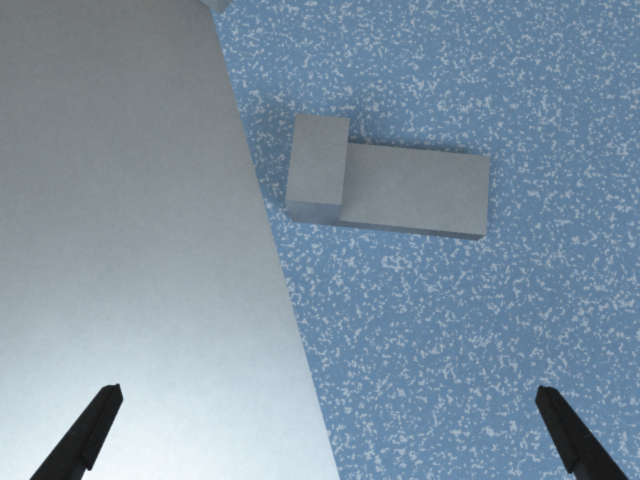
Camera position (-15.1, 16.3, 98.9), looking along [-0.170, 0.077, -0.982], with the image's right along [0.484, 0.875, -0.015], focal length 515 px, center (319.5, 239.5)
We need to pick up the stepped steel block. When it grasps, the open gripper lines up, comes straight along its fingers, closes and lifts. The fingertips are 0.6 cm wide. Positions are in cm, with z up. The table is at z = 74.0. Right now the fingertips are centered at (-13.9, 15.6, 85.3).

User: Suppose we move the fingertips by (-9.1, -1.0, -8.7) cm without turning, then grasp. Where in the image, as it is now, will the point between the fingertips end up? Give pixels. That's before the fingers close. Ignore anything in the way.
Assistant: (209, 197)

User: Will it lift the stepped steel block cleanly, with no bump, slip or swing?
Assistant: No

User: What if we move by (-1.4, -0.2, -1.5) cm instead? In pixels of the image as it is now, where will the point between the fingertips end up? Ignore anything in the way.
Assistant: (298, 344)

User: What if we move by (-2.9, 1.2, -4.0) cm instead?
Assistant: (317, 286)

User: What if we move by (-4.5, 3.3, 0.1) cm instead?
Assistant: (353, 181)

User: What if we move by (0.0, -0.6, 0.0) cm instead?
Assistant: (306, 404)
